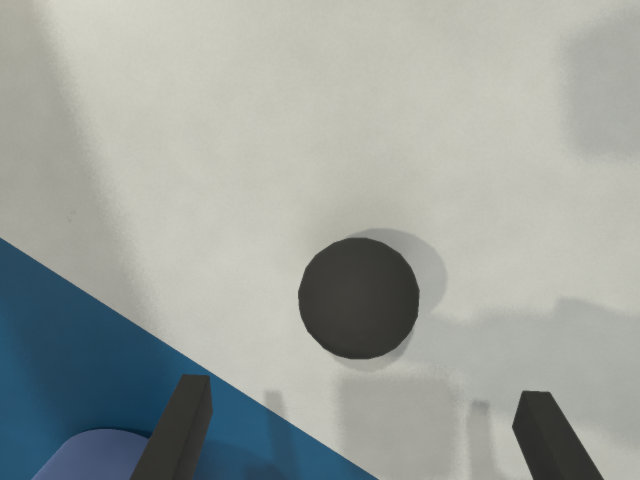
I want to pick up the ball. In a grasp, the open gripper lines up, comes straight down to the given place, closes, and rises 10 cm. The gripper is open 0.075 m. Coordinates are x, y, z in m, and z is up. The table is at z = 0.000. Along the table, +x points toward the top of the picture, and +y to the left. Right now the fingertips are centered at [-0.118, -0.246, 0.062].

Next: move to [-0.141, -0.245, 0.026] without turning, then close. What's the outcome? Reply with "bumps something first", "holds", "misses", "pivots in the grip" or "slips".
misses
